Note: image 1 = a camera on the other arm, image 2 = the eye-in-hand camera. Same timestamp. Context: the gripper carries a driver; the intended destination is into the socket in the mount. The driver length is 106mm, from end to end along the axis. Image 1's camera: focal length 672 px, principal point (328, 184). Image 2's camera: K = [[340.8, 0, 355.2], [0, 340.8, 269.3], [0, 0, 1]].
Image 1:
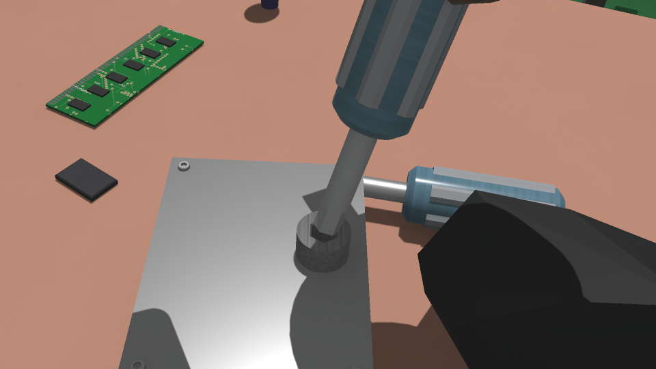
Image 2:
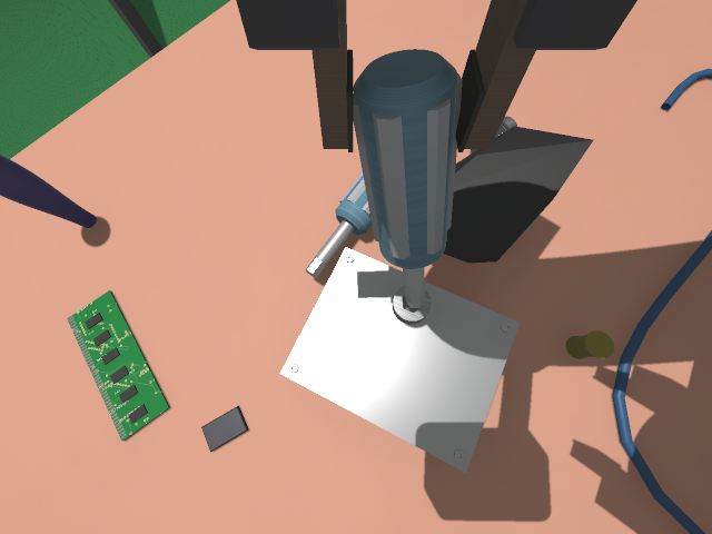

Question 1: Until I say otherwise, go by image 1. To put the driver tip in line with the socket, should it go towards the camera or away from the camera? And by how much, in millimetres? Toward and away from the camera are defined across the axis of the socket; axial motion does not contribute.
away, 1 mm
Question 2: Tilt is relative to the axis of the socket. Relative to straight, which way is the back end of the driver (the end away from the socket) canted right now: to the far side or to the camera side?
Far side
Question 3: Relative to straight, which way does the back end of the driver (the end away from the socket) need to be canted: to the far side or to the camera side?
Camera side
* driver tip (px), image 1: (325, 228)
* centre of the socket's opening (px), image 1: (324, 230)
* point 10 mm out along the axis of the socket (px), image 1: (325, 209)
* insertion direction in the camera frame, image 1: [-0.06, 0.72, 0.69]
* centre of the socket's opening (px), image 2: (412, 302)
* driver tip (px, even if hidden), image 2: (415, 301)
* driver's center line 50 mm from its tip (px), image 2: (411, 229)
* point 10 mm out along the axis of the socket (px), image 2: (414, 298)
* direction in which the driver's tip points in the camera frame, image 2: [0.16, 0.60, 0.79]
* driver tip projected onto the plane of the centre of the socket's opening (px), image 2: (414, 302)
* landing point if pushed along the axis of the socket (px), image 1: (325, 233)
